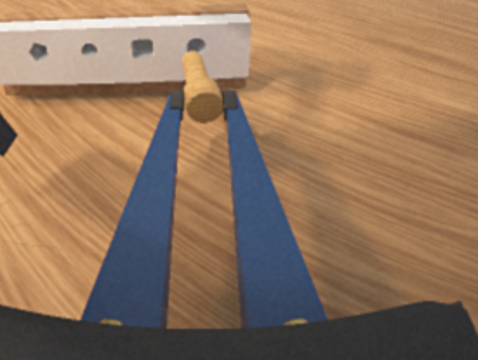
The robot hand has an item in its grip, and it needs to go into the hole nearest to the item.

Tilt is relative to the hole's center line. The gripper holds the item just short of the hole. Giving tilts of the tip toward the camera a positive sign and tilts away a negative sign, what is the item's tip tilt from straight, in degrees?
-3°
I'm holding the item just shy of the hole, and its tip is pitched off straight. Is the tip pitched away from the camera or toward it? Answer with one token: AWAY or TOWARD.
AWAY
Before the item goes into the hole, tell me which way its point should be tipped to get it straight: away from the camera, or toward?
Toward
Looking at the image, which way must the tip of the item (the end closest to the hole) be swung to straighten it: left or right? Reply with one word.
right
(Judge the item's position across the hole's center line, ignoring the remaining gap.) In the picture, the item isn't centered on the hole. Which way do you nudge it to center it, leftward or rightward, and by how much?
Rightward, 3.7 mm
